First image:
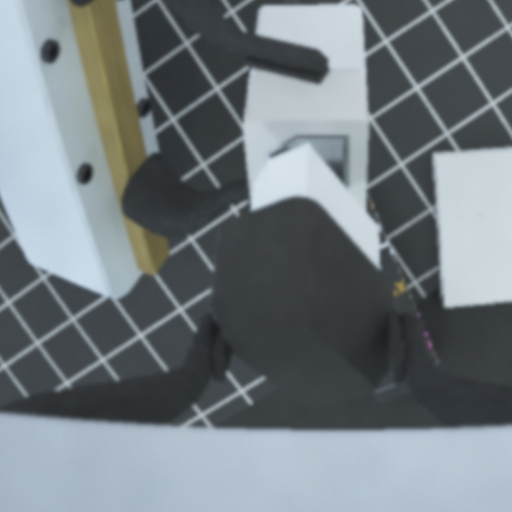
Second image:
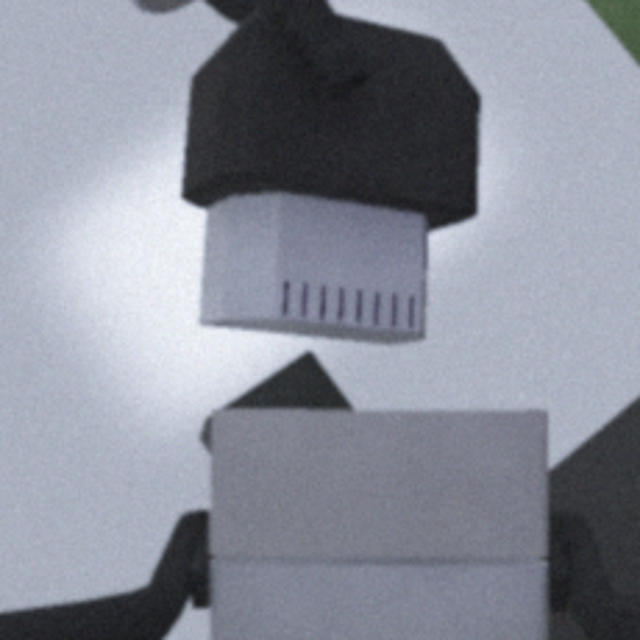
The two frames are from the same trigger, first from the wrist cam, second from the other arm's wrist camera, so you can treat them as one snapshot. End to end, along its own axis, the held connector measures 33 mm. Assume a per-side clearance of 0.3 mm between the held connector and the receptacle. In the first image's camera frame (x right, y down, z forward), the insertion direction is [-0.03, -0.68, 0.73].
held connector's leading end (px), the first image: x=312, y=198
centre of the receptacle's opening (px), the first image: x=307, y=187
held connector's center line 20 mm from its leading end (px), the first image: x=309, y=296
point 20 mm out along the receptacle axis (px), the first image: x=305, y=273
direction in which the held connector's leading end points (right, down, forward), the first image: [-0.01, -0.71, 0.70]
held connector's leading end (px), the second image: x=322, y=332
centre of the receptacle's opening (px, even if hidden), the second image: x=381, y=416
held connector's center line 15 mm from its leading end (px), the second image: x=329, y=195
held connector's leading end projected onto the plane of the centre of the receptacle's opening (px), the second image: x=321, y=416
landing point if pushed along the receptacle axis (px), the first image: x=313, y=162
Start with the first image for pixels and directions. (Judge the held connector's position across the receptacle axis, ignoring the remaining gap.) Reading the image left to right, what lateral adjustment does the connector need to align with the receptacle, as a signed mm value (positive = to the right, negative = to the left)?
-1 mm
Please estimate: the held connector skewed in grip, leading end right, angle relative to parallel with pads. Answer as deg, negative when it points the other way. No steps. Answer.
0
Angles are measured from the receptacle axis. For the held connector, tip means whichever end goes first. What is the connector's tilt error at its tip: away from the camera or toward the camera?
The tip is off by 2° toward the camera.
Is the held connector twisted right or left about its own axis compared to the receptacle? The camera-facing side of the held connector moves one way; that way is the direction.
left
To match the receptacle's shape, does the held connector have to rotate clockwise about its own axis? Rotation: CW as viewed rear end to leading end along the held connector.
yes
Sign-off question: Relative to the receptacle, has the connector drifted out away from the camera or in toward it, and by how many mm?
In toward the camera, 6 mm
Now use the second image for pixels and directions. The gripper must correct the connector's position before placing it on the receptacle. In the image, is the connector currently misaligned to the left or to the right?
To the left
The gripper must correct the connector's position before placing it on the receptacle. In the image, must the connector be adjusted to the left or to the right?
To the right
